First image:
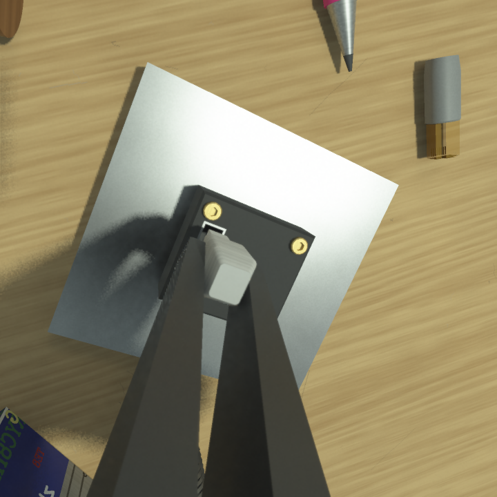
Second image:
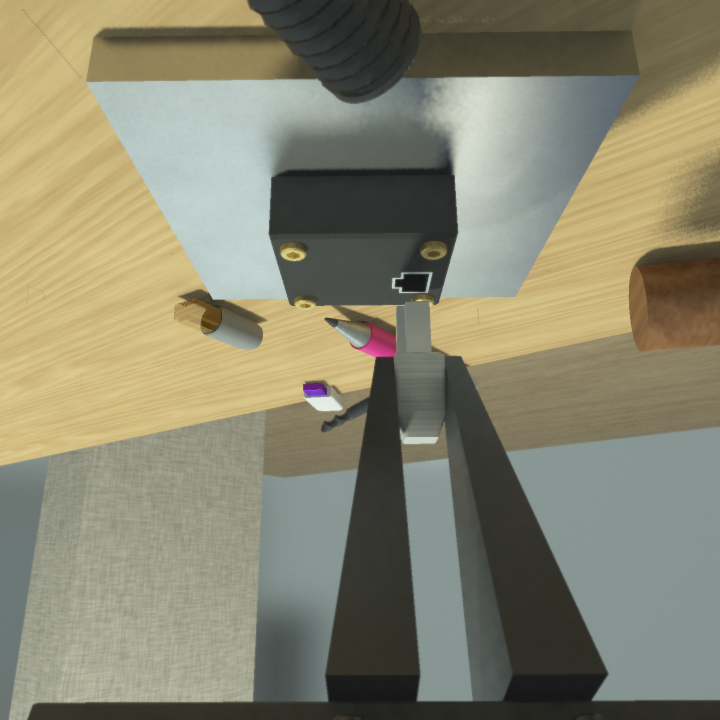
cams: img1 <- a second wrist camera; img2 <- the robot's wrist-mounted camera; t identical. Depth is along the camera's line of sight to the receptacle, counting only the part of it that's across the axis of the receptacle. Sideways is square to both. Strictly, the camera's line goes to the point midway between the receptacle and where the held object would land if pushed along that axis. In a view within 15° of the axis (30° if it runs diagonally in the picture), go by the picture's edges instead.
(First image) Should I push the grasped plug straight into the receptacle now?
Yes. It's lined up and straight, so push it straight in.
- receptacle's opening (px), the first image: (208, 242)
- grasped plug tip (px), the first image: (211, 248)
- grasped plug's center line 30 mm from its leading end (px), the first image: (225, 275)
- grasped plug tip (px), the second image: (415, 309)
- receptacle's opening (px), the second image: (415, 283)
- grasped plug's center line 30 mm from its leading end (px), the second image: (419, 414)
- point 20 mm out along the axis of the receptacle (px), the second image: (417, 349)
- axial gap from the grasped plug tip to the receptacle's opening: 8.0 mm
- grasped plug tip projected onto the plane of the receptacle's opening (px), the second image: (414, 283)
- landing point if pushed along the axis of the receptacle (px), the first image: (208, 242)
